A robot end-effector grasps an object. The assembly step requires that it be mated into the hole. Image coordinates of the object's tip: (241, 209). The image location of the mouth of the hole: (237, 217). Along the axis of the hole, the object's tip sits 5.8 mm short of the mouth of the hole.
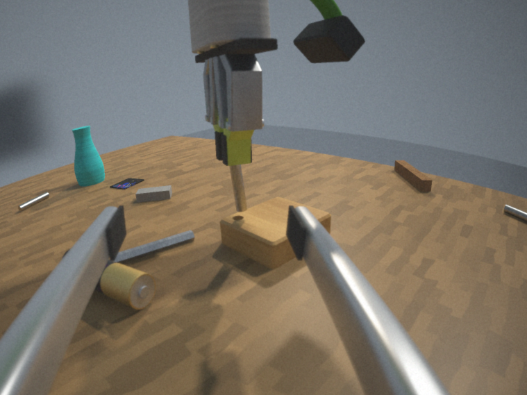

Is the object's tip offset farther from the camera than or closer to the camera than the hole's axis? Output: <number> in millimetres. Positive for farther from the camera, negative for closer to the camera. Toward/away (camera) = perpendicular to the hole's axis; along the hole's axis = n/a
0.8
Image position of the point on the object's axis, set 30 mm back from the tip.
(235, 169)
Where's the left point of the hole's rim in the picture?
(232, 218)
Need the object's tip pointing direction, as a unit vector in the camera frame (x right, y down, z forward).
[0.18, 0.88, 0.44]
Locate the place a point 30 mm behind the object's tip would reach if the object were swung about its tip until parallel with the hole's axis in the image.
(238, 168)
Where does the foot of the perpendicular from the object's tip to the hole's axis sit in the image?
(237, 210)
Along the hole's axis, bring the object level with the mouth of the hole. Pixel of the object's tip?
(242, 217)
